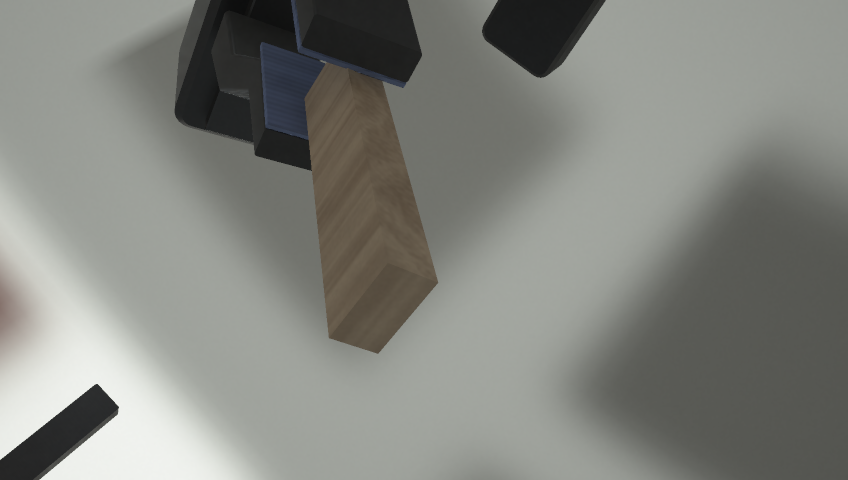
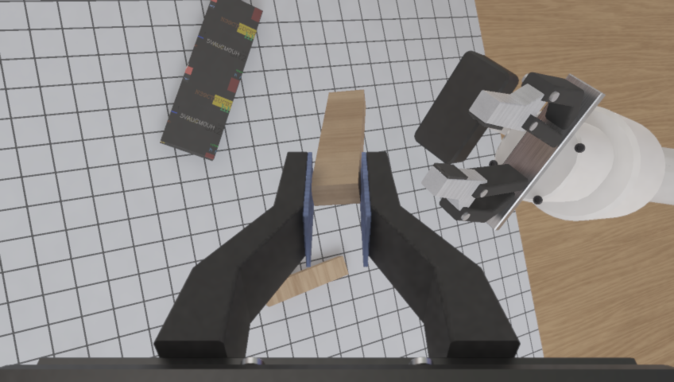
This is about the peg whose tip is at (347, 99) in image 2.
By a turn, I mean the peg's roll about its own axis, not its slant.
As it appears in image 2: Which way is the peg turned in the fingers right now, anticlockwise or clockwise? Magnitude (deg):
8 deg anticlockwise
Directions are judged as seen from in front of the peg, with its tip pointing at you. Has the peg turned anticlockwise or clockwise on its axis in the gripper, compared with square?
clockwise
